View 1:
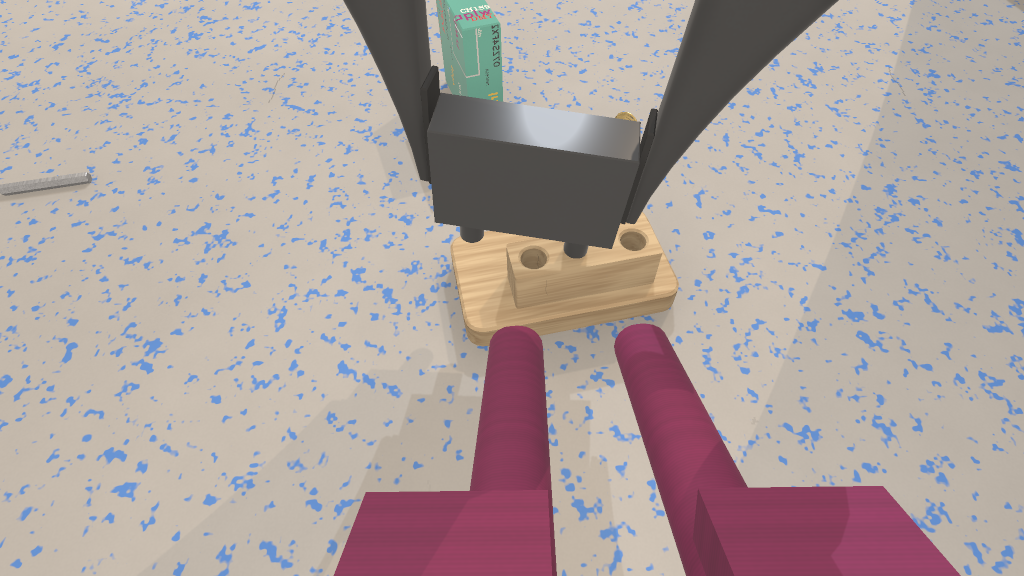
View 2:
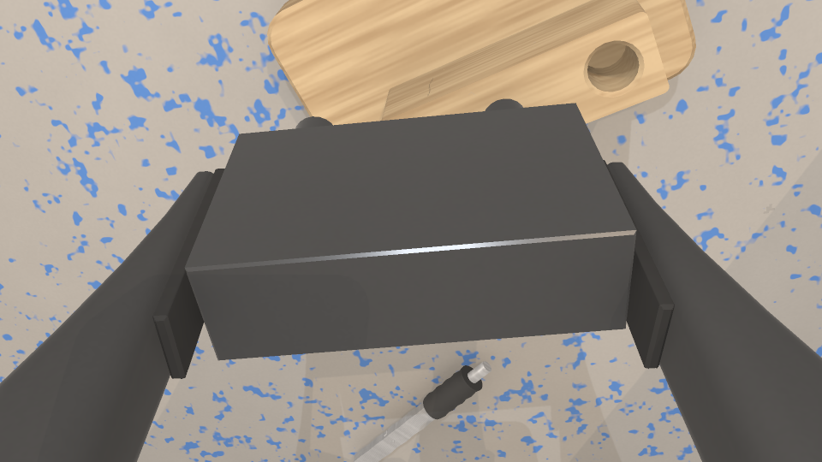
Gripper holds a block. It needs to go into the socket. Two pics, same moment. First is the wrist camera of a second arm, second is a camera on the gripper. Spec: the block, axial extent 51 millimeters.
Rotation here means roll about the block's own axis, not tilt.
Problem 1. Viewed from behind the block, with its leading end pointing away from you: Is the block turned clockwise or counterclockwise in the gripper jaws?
counterclockwise
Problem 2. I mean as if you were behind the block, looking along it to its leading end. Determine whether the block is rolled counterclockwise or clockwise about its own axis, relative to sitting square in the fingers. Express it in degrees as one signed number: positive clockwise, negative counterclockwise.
-4
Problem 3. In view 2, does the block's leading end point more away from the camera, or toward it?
away
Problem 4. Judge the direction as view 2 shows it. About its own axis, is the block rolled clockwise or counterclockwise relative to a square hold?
counterclockwise
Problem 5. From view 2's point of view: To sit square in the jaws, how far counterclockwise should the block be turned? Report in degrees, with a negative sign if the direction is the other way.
-4
